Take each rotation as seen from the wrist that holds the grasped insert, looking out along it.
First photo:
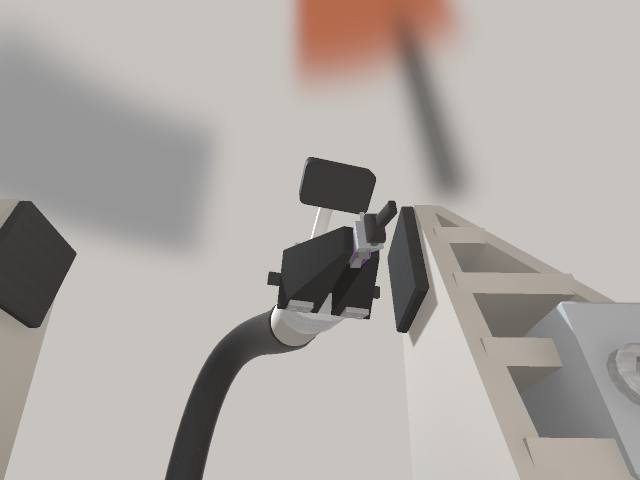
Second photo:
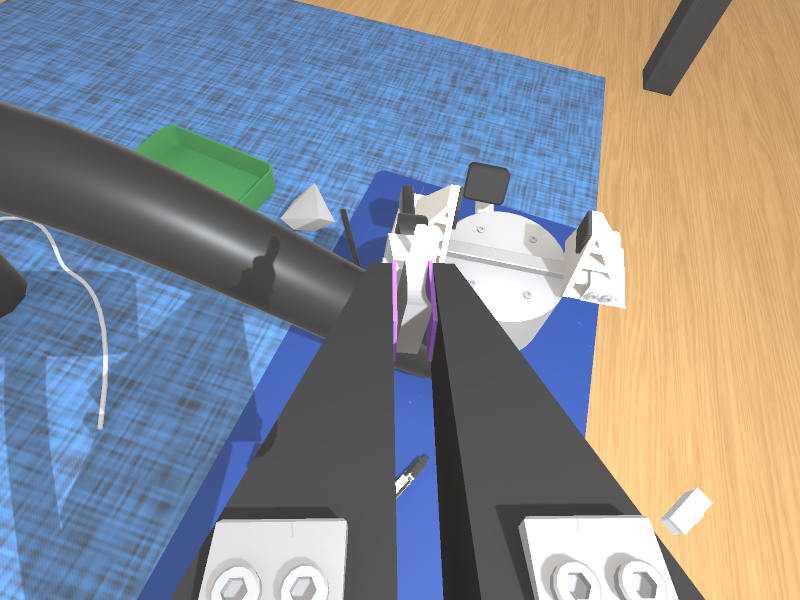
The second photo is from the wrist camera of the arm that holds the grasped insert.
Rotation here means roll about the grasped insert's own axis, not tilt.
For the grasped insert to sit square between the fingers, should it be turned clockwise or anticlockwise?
anticlockwise
